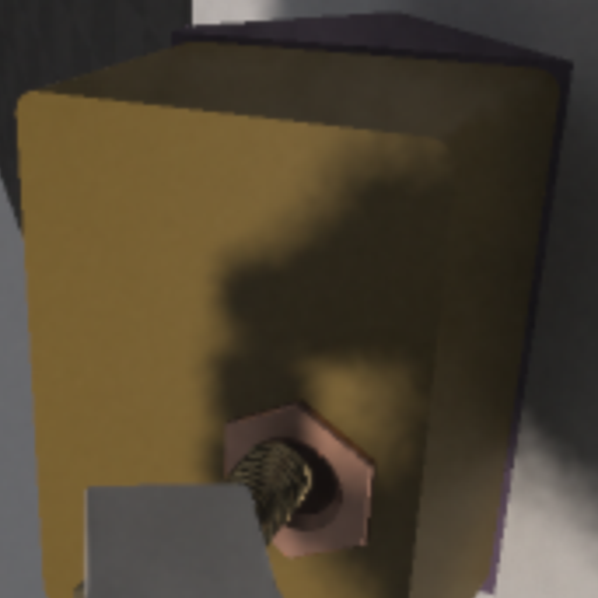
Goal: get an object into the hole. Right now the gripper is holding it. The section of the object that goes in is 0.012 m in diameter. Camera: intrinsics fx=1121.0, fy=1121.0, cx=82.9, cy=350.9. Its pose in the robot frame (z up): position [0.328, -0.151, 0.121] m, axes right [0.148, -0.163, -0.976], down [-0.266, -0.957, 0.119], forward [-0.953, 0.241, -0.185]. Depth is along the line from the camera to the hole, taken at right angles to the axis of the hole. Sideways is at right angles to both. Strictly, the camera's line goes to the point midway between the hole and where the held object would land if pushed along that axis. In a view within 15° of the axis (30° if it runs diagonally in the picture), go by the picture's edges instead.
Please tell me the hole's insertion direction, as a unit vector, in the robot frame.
[-0.52, 0.43, -0.74]

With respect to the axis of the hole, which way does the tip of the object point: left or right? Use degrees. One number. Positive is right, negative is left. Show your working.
Tip at (278, 471)
10 mm back along its center line: (254, 500)
If it were straight, that would be at (250, 499)
The difference has a component of 3.9 px right
At about 6.44 px/mm, that's 3.9 / 6.44 = 0.6 mm
Its tail end leans asin(0.6 / 10) = 3° that way, so its tip points left
Answer: -3

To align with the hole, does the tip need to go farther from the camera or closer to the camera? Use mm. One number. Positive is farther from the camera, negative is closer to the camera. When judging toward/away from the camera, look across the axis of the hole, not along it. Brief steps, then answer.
Tip at (278, 471), hole at (292, 484)
Gap along the axis ≈ 0.5 mm
Pushed straight in, it lands at (279, 470)
Its miss has a component of 1.0 px closer to the camera
Scale that way ≈ 4.75 px/mm
Offset = 1.0 / 4.75 = 0.2 mm
Answer: 0.2

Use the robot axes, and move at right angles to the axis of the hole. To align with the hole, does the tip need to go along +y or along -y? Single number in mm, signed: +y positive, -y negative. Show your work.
Move right ≈ 3.2 mm, along [0.11, -0.82, -0.56]
Move farther from the camera ≈ 0.2 mm, along [-0.85, -0.38, 0.38]
y: 3.2 × -0.82 + 0.2 × -0.38 = -2.7 mm
Answer: -2.7

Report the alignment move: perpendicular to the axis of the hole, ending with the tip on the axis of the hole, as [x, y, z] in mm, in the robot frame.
[0.2, -2.7, -1.7]
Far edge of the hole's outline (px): (271, 506)
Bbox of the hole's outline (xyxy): [256, 448, 330, 520]
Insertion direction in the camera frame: [0.57, -0.36, 0.74]
